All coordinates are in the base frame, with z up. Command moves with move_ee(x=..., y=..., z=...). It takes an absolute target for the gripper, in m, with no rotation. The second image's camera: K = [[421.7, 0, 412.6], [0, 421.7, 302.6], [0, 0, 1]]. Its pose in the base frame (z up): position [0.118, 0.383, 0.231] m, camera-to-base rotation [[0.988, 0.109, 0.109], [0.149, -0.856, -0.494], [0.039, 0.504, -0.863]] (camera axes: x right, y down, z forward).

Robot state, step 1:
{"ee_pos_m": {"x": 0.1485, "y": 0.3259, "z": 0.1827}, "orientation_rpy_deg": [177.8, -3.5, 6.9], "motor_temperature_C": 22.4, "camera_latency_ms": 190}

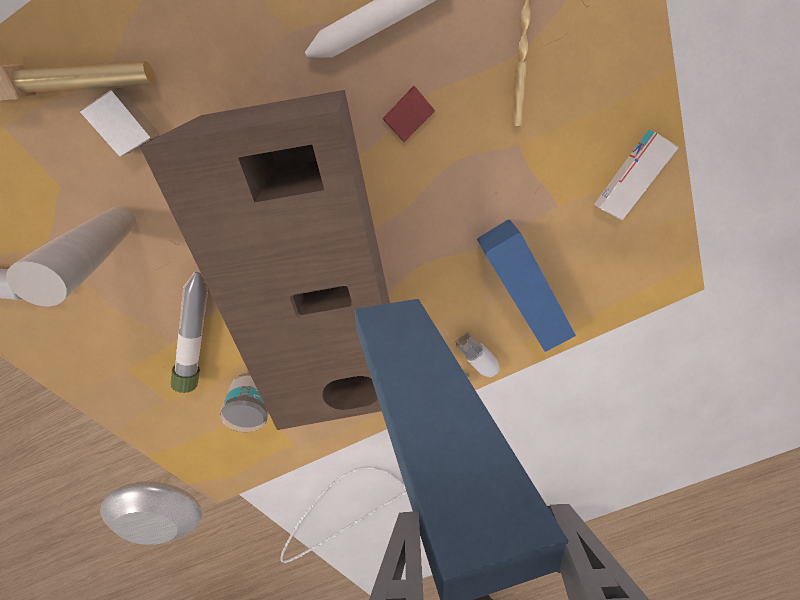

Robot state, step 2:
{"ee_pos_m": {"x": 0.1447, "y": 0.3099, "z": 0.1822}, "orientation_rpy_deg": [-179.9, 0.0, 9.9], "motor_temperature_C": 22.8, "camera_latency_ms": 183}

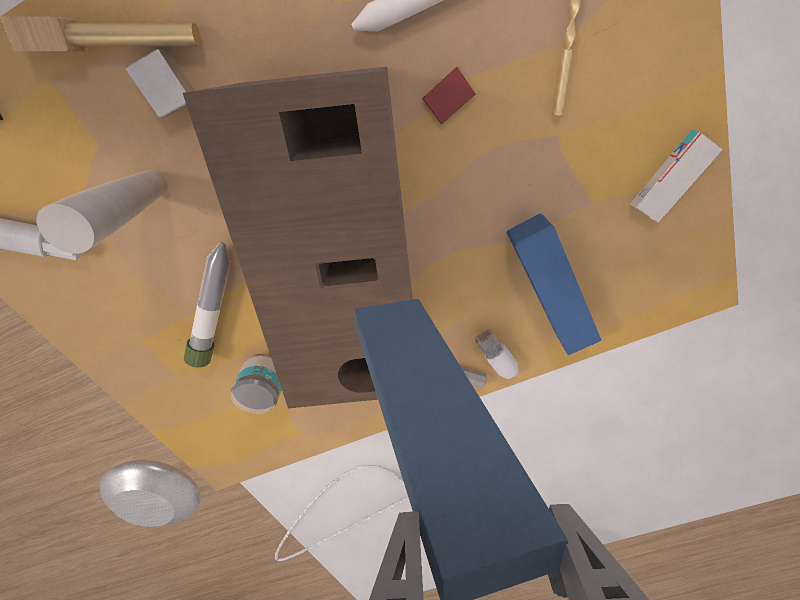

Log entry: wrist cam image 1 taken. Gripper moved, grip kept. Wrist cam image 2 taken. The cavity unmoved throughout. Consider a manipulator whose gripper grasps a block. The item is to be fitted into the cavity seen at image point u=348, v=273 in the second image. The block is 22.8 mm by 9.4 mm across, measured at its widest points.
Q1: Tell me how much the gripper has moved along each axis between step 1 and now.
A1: {"x": -0.0038, "y": -0.0160, "z": -0.0005}
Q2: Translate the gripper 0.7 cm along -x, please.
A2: move_ee(x=0.1377, y=0.3099, z=0.1822)
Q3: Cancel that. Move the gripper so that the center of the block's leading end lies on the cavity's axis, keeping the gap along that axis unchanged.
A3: move_ee(x=0.1277, y=0.3045, z=0.1822)
